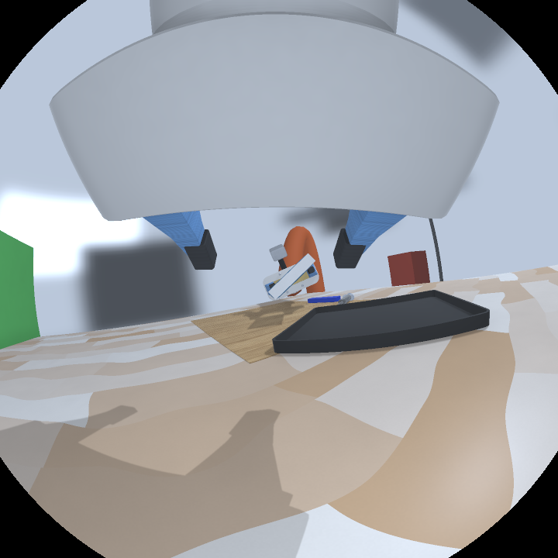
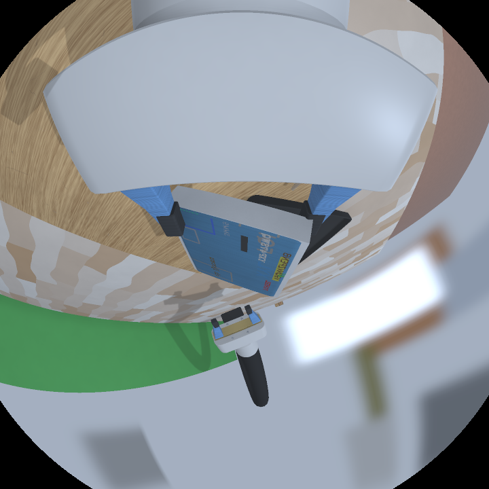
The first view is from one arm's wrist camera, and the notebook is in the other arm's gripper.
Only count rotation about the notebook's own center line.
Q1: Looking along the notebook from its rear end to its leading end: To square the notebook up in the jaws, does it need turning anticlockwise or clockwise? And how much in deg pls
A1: anticlockwise, 20.7 deg

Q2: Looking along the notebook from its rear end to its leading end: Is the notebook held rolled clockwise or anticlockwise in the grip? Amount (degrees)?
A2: clockwise, 20.7 deg

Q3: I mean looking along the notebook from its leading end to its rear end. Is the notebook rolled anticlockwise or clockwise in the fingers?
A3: anticlockwise

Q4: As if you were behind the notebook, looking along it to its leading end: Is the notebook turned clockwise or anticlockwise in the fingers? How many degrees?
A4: clockwise, 20.7 deg
